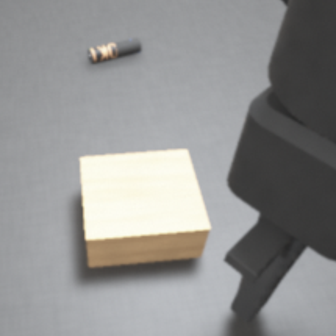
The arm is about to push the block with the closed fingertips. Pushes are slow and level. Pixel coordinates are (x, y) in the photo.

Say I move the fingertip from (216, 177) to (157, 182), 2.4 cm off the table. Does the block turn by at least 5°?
Yes.

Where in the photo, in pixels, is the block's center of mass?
(139, 206)
